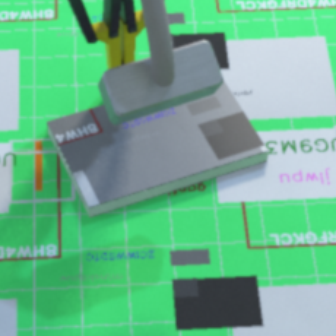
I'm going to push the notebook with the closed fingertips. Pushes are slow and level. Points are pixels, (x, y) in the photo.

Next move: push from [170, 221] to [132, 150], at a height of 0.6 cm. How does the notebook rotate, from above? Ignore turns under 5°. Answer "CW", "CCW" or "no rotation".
CW
